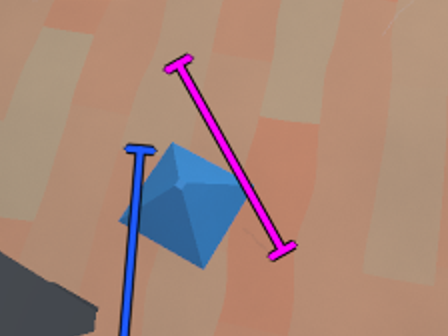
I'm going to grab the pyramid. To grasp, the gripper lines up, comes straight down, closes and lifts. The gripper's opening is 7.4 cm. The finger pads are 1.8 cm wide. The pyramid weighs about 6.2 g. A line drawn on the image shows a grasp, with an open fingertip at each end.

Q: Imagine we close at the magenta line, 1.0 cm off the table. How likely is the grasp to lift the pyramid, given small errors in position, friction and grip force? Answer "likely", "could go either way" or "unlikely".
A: unlikely
